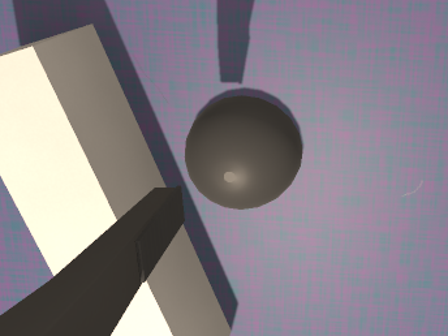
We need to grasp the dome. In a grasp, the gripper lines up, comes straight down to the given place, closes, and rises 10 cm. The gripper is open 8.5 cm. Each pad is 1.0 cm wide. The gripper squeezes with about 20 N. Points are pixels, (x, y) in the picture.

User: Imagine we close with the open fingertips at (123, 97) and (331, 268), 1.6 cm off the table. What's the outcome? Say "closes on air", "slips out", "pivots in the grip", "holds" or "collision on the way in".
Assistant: slips out
